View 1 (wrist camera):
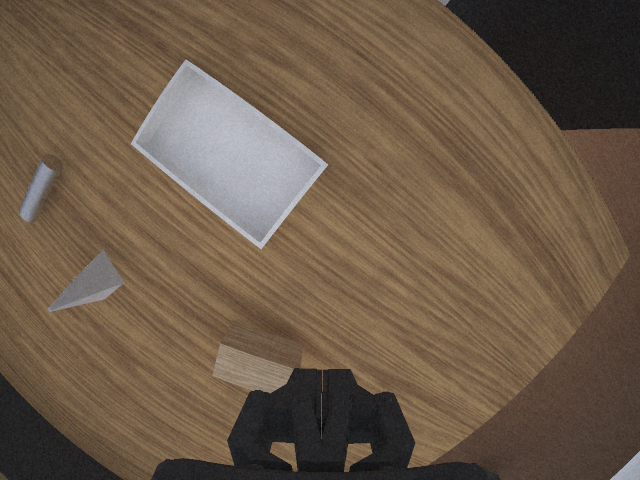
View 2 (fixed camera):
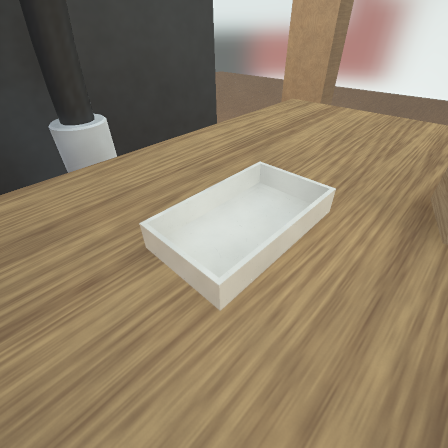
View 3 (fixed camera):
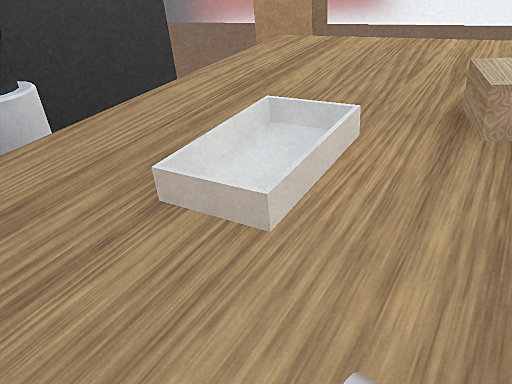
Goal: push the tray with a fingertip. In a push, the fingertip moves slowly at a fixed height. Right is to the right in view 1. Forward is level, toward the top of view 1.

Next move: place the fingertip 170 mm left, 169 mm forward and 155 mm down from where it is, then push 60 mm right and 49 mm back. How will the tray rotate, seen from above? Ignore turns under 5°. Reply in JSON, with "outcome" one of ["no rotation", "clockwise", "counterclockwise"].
{"outcome": "no rotation"}
